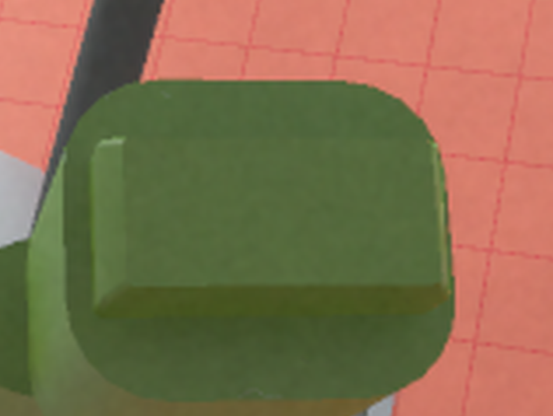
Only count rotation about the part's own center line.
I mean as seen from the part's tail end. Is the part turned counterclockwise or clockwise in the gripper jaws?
clockwise
